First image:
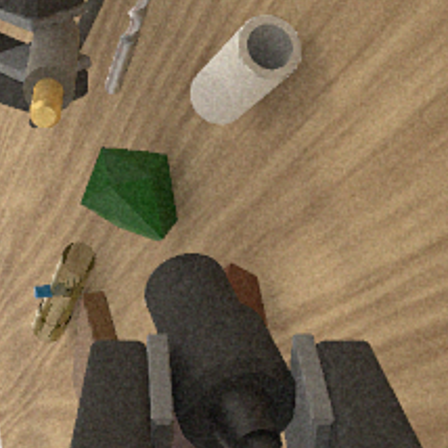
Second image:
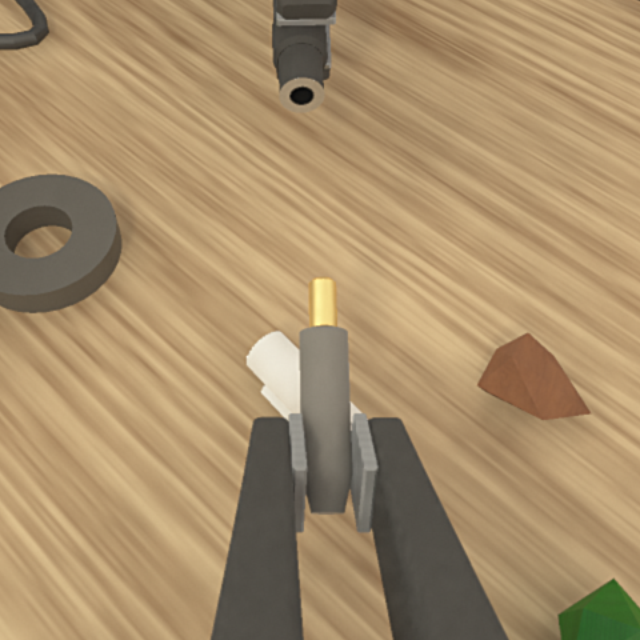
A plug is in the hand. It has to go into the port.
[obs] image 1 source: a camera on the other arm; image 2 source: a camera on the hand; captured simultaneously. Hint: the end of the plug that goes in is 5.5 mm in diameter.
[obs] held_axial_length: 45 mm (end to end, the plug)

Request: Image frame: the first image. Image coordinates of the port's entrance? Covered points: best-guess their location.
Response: [186, 289]
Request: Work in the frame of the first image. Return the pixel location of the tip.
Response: [45, 116]
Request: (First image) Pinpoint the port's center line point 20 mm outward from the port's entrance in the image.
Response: [152, 215]
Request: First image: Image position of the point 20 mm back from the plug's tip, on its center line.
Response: [51, 70]
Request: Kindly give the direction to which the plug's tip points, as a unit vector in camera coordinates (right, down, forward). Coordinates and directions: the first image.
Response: [-0.02, 0.51, -0.86]
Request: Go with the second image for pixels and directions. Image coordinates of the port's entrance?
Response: [301, 95]
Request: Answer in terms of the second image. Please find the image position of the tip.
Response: [322, 280]
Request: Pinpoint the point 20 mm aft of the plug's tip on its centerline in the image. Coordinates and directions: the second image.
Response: [324, 378]
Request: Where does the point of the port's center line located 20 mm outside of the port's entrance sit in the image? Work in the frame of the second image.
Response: [304, 157]
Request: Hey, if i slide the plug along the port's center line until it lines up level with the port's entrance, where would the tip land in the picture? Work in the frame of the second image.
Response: [310, 62]
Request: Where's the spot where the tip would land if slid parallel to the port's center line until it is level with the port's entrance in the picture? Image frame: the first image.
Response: [110, 309]
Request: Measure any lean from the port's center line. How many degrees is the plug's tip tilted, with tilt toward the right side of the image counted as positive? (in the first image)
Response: -11°
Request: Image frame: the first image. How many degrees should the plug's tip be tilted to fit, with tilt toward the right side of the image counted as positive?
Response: 11°
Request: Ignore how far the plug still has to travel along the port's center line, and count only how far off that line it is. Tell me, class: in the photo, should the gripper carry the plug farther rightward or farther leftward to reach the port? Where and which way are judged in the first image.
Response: It should carry it farther rightward.
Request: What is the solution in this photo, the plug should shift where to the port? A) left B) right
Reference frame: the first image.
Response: B
